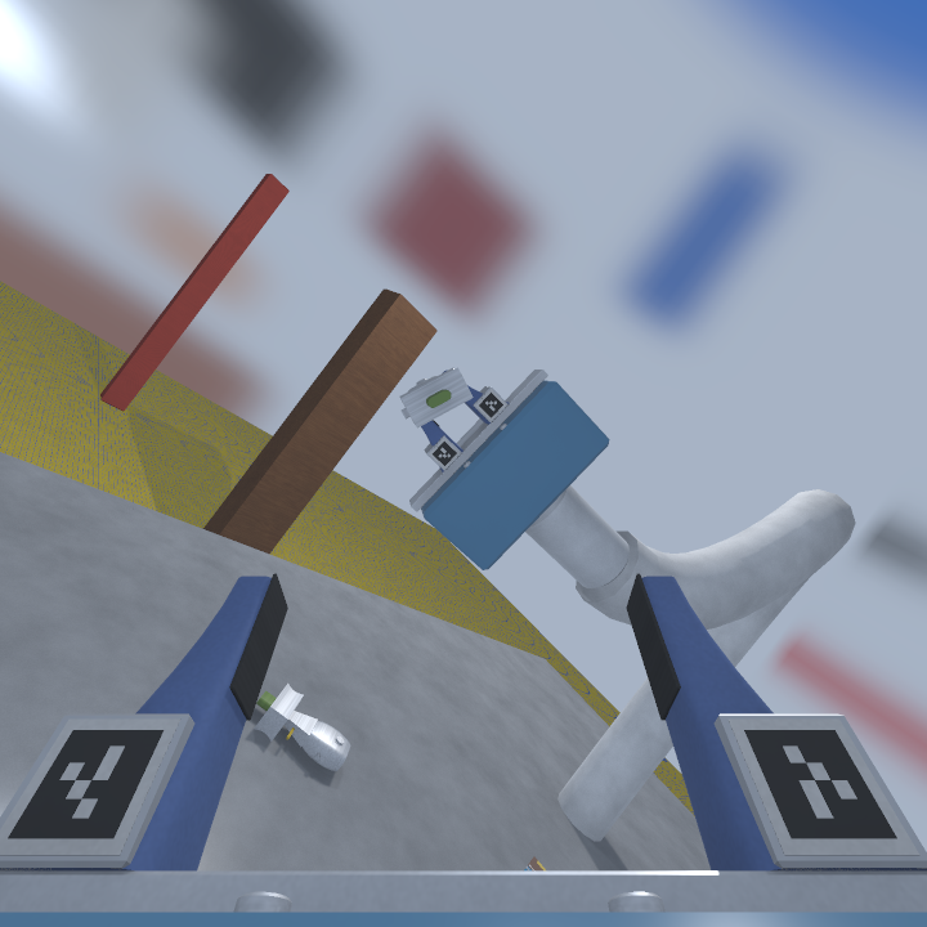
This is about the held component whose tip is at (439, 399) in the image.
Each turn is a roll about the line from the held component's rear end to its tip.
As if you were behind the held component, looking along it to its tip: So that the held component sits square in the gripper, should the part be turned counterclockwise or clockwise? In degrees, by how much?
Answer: 18° clockwise

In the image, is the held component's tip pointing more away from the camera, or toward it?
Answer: Toward

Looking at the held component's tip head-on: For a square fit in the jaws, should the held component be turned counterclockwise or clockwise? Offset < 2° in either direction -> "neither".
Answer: Counterclockwise

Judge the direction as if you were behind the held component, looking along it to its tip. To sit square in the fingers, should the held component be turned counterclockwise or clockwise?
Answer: Clockwise
